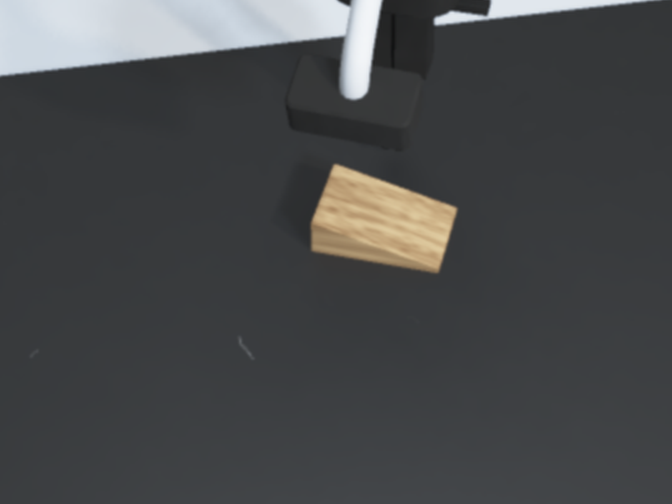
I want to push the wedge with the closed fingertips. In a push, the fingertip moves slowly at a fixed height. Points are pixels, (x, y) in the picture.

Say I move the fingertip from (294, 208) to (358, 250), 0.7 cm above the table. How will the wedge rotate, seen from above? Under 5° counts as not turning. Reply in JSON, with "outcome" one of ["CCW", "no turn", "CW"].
{"outcome": "CCW"}
